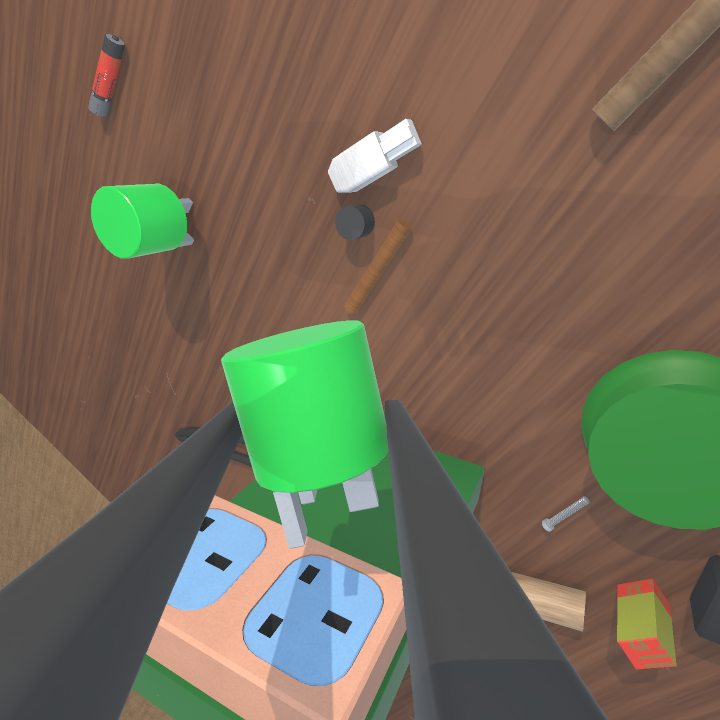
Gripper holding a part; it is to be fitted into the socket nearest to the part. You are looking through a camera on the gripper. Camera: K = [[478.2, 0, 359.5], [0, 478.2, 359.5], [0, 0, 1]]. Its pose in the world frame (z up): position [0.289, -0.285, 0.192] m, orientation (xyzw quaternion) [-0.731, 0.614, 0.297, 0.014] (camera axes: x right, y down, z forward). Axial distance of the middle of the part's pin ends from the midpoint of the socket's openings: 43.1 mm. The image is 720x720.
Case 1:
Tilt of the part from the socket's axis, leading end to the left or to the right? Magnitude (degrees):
15° right
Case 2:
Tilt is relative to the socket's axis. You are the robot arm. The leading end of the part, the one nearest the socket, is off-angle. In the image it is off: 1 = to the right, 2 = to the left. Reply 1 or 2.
1
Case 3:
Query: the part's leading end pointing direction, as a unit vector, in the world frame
[-0.93, -0.35, 0.07]
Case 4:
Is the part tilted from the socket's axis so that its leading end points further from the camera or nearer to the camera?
Nearer
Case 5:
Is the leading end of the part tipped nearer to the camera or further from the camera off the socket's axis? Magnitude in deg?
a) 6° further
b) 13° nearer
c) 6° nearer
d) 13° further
b
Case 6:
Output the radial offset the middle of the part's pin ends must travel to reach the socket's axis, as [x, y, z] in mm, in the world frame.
[-0.1, 6.1, 0.2]
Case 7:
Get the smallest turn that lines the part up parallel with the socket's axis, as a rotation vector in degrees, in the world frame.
[0, -4, -20]
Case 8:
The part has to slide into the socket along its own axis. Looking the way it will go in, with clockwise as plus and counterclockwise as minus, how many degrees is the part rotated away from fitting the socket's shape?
-27°
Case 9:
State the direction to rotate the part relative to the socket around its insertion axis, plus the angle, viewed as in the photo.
clockwise, 27°
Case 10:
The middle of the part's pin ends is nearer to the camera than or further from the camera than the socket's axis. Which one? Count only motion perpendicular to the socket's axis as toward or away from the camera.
Nearer
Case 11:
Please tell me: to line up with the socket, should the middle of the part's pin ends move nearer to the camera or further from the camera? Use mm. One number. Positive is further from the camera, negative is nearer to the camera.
2.8
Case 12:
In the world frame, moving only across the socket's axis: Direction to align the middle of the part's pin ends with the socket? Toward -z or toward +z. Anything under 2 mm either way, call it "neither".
neither
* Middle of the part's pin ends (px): x=338, y=511
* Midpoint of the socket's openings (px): x=316, y=611
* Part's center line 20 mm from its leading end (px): x=320, y=445
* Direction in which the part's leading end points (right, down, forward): [0.22, 0.96, 0.20]
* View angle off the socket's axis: 38°
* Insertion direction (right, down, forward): [-0.06, 0.91, 0.41]
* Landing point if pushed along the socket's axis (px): x=333, y=619
